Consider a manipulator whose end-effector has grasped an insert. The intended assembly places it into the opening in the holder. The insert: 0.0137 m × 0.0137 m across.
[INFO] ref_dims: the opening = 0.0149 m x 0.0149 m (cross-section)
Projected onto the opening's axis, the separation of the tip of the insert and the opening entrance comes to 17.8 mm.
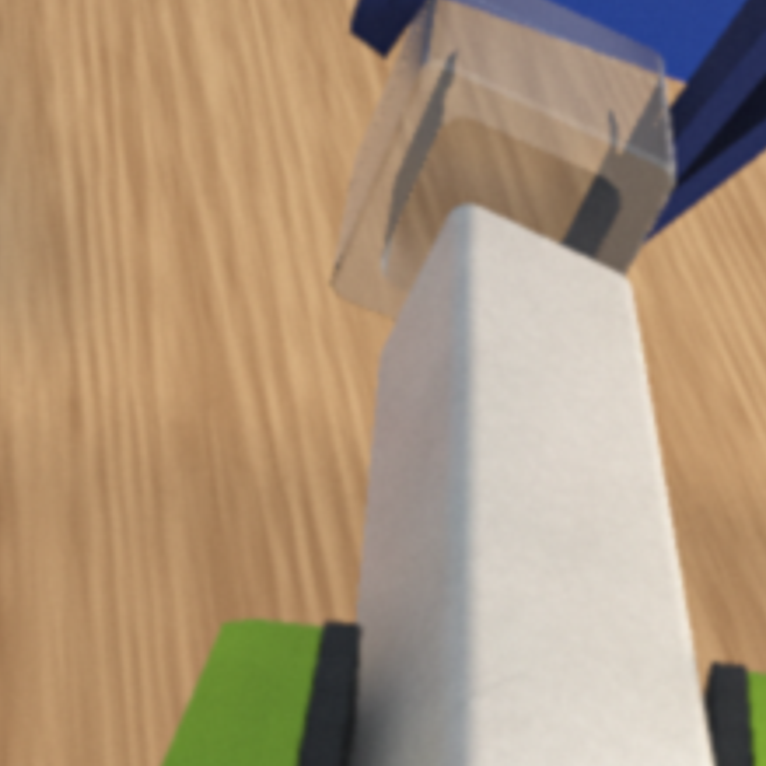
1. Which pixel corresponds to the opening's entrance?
(499, 234)
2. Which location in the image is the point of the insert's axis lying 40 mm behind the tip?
(515, 631)
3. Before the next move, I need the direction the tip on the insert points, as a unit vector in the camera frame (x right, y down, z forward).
[-0.02, -0.58, 0.82]
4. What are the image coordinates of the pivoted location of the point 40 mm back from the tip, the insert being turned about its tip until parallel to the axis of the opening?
(488, 675)
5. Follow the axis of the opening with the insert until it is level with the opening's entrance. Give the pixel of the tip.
(509, 213)
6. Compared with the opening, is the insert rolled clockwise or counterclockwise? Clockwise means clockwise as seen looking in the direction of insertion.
clockwise
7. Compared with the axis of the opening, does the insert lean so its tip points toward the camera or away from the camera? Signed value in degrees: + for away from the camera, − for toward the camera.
4.2
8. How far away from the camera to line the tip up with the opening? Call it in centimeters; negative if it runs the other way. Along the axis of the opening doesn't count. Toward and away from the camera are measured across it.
0.2
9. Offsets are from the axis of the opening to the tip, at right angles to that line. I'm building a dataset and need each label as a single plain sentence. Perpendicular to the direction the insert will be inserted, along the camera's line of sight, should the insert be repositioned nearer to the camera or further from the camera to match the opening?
It should be repositioned further from the camera.
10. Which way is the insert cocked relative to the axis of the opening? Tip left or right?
left
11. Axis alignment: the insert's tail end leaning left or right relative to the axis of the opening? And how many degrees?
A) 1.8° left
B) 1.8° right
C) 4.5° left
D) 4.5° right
B
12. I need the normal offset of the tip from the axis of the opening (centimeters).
0.2 cm
